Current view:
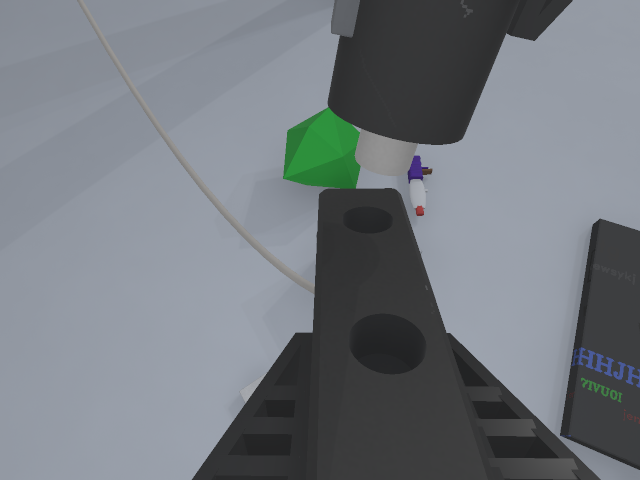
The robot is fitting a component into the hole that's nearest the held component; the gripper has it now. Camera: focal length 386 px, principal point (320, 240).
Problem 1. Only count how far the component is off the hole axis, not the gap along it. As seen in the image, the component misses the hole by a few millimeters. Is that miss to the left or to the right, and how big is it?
To the right, 2 mm
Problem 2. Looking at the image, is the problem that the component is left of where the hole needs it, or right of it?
It's right of it.
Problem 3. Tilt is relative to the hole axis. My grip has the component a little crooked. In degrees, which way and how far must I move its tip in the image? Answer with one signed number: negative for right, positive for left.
-11°
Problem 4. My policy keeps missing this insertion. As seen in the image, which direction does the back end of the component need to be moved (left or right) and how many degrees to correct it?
Left, 11 degrees
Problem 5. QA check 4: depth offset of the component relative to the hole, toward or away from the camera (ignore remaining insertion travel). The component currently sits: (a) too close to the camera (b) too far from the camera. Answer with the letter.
a
